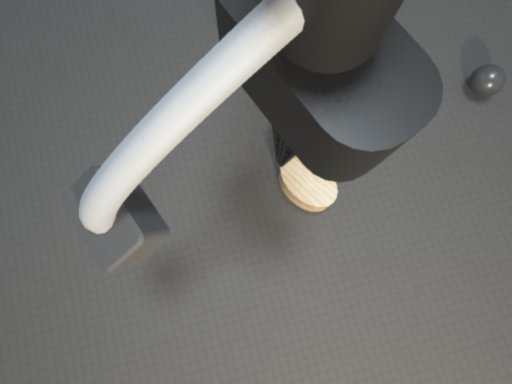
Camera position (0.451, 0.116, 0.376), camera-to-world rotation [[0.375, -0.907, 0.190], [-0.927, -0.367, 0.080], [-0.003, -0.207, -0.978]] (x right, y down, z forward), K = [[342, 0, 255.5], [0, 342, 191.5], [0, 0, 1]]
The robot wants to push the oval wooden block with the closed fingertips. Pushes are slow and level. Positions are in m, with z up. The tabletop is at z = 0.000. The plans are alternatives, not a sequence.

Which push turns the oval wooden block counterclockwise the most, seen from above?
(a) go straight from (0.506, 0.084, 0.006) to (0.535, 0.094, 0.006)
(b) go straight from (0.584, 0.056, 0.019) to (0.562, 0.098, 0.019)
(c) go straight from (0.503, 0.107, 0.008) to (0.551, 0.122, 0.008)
(b)

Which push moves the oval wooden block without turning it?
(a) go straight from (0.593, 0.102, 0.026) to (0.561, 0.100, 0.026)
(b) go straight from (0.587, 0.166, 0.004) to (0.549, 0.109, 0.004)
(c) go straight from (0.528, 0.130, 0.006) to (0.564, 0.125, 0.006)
(a)

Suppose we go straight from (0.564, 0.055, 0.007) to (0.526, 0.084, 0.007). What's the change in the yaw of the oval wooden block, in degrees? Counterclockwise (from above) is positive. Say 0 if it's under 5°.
-43
